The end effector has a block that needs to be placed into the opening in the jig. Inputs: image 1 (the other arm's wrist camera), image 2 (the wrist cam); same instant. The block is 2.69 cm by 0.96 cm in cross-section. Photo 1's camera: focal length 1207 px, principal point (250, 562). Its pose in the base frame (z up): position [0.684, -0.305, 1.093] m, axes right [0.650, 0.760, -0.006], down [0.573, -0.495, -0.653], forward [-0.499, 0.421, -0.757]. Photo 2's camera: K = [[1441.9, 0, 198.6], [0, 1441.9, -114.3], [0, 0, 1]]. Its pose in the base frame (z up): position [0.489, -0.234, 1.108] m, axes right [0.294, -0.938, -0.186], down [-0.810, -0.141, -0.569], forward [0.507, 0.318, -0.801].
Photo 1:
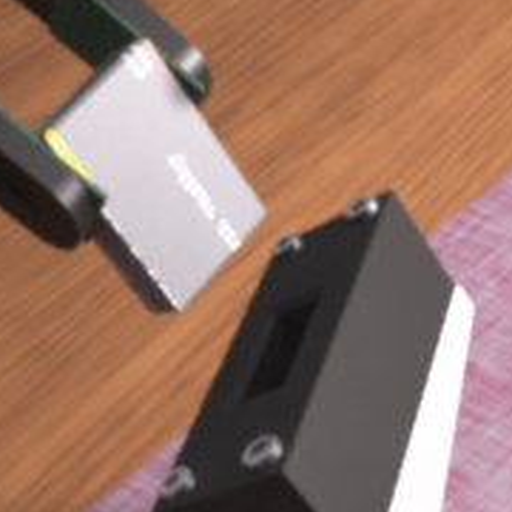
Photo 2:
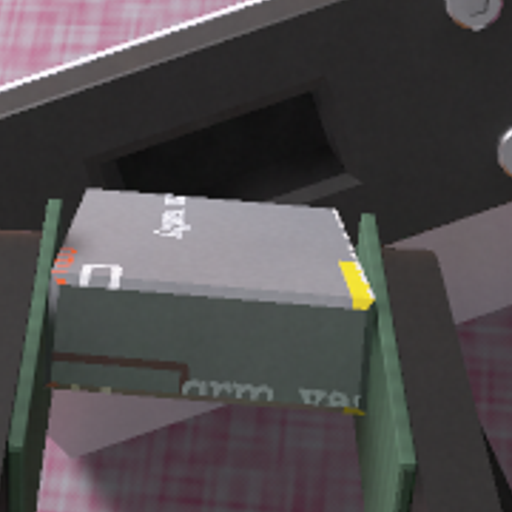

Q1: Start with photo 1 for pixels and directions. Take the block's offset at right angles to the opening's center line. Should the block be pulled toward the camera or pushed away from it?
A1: pulled
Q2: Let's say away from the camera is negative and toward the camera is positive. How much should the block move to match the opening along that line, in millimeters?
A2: +5 mm
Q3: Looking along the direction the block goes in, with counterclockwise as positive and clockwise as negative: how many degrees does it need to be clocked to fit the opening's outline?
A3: 24°
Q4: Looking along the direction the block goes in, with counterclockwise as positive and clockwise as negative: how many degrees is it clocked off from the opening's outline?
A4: -24°
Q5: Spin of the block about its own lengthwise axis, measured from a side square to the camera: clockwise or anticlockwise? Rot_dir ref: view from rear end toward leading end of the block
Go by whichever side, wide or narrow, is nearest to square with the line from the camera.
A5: Anticlockwise
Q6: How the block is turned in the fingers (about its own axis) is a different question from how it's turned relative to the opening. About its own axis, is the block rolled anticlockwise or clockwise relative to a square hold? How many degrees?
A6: Clockwise, 2 deg
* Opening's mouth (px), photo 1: (276, 345)
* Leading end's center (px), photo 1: (210, 265)
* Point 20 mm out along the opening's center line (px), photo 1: (212, 263)
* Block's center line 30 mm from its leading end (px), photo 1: (109, 128)
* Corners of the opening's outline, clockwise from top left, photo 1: (273, 310), (317, 290), (279, 383), (232, 402)
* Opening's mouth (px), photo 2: (222, 171)
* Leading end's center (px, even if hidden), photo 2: (207, 241)
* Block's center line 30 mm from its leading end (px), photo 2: (208, 319)
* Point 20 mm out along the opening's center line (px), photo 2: (228, 207)
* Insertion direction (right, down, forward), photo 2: [-0.01, 0.00, 1.00]
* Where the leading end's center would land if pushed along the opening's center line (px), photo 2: (205, 204)
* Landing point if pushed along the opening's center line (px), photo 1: (268, 339)
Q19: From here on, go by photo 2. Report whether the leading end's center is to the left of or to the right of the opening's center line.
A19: Left
